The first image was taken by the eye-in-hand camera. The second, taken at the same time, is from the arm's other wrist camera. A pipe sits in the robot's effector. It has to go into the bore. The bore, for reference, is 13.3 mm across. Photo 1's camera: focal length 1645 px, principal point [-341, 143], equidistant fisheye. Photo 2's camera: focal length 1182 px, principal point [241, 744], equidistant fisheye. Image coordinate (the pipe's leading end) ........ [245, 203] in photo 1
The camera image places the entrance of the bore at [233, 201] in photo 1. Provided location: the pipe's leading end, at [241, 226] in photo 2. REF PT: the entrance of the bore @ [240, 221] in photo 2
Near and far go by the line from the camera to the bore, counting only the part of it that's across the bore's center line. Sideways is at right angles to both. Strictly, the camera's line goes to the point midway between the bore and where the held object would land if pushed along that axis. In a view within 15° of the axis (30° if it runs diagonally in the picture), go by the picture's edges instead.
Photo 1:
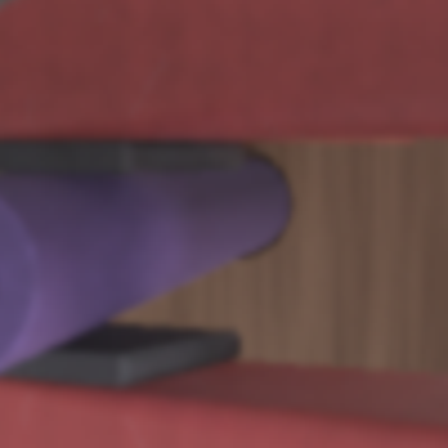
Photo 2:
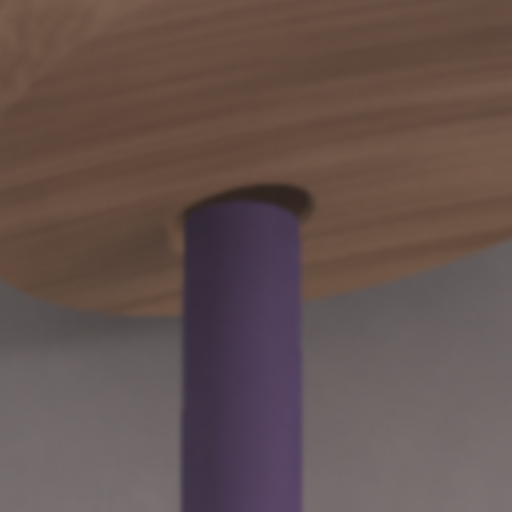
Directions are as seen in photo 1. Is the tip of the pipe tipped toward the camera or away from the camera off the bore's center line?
Away
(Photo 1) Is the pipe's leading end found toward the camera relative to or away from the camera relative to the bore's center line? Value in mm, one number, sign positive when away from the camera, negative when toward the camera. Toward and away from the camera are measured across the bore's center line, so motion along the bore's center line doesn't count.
-1
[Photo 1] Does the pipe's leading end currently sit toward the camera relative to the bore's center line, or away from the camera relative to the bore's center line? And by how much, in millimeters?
Toward, 1 mm
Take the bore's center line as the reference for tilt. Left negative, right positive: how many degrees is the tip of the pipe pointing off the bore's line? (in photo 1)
6°
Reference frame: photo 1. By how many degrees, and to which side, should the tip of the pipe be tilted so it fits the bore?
6° to the left
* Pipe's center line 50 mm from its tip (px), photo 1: [169, 223]
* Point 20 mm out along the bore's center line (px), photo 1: [205, 253]
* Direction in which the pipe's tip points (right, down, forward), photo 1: [0.47, 0.00, 0.88]
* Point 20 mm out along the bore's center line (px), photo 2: [295, 420]
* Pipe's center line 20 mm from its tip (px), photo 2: [241, 436]
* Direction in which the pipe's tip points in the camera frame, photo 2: [0.00, -1.00, 0.01]
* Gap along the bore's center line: 1 mm
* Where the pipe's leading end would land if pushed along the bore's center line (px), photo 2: [238, 213]
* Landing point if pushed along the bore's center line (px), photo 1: [247, 200]
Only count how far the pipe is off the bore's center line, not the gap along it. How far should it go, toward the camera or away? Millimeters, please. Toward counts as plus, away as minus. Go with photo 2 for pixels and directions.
-2 mm
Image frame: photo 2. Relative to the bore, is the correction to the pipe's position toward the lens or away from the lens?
Away from the lens
